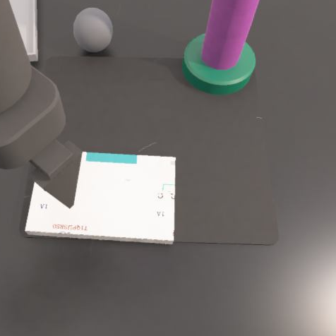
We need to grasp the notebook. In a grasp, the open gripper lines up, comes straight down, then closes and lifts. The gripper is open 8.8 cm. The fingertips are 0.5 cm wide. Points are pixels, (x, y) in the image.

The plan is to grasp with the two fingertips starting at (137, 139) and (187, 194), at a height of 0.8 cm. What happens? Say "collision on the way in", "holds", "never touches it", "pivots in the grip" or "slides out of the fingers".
slides out of the fingers
